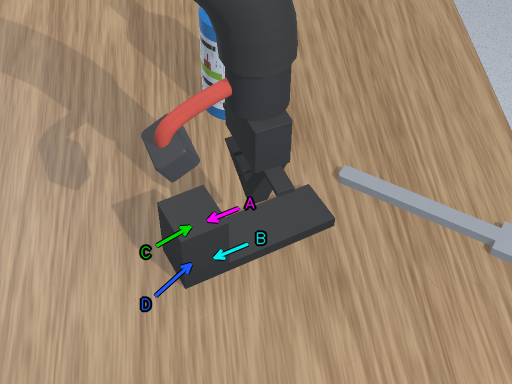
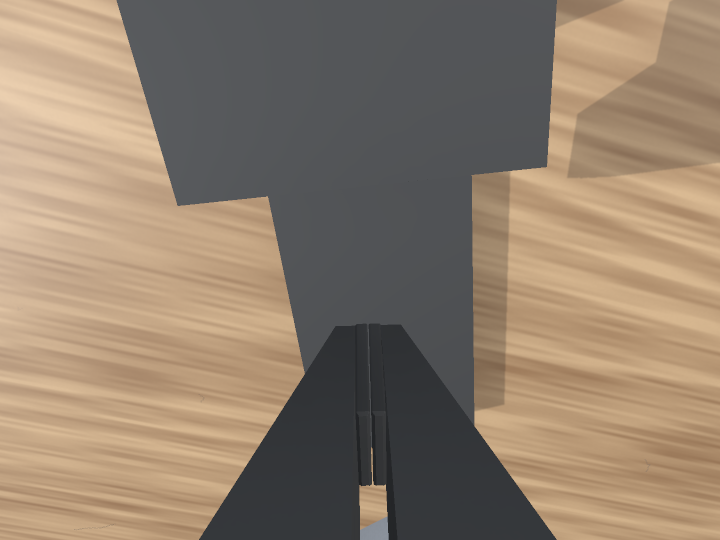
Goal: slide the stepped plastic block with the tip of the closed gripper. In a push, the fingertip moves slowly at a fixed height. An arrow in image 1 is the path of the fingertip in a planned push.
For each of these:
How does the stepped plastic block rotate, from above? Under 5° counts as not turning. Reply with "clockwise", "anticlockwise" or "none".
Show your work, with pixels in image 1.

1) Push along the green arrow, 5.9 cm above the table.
Center of mass: (218, 233)
Path: (157, 245) to (189, 227)
The line of the push goes through the center of mass.
That leaves almost no lever to turn it.
Answer: none
